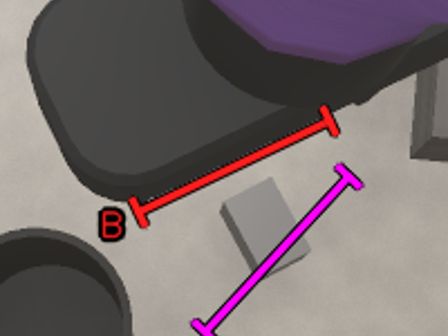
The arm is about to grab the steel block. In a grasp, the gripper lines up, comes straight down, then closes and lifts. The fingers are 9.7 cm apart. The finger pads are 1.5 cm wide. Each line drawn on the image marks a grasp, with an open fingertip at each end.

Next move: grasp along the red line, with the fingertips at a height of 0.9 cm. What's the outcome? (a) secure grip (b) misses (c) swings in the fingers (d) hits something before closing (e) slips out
b
